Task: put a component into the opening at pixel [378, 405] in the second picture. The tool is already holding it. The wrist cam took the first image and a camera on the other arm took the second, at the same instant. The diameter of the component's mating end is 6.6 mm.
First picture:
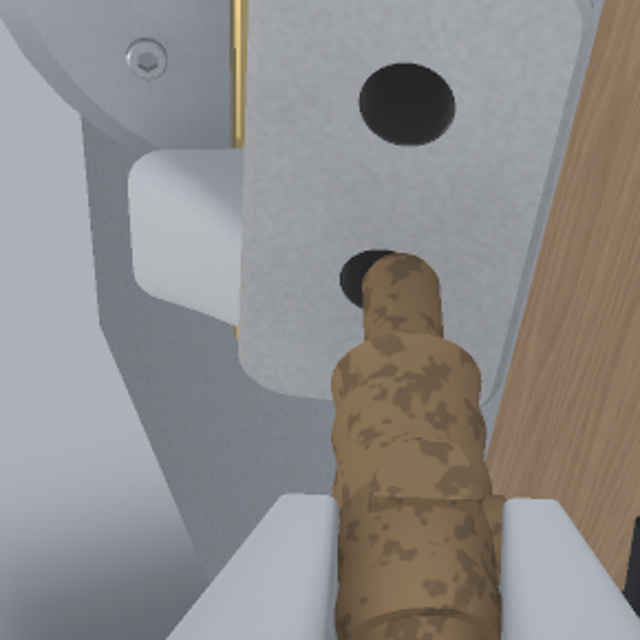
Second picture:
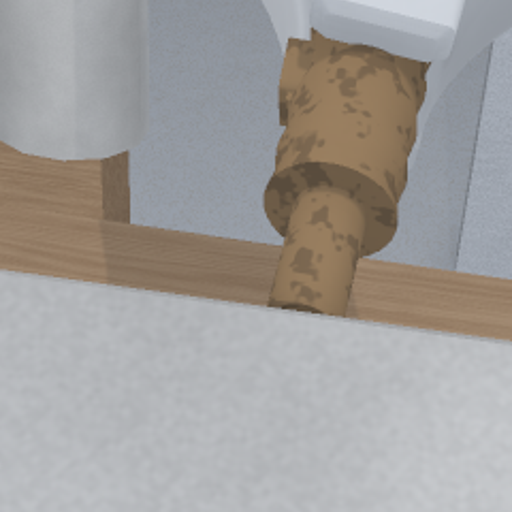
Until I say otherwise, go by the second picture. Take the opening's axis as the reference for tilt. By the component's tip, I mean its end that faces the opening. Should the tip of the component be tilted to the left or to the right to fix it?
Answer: The tip should be tilted to the right.

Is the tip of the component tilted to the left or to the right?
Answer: The tip is tilted to the left.

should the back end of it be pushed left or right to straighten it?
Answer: left

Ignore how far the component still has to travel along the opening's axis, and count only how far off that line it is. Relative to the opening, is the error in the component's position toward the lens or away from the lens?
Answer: Away from the lens

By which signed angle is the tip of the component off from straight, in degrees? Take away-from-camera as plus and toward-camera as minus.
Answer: -4.5°

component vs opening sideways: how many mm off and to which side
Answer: 7.2 mm, left
